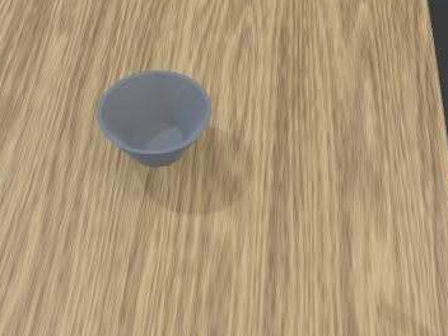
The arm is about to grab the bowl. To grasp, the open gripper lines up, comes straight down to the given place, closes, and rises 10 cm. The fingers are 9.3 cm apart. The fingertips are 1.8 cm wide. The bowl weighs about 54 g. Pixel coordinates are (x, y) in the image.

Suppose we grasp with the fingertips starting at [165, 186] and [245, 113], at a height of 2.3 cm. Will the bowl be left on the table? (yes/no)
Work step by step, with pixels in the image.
Way in: clear.
The fingers overlap it by 1.6 cm from their tips.
They meet a corner or a slope.
That's too steep for friction to hold.
Answer: yes
